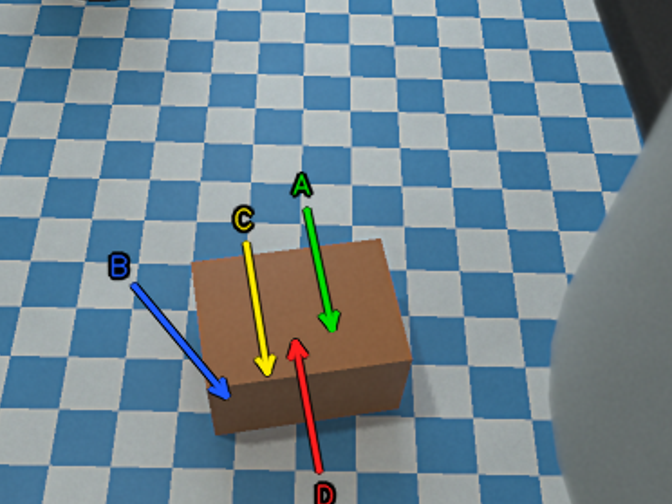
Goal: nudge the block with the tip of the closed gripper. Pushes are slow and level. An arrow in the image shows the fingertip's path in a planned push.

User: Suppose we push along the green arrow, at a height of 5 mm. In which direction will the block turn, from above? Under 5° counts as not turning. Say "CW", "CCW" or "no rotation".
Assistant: CW

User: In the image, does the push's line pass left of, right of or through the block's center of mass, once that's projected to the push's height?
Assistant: Right of it

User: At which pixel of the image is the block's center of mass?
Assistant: (297, 337)
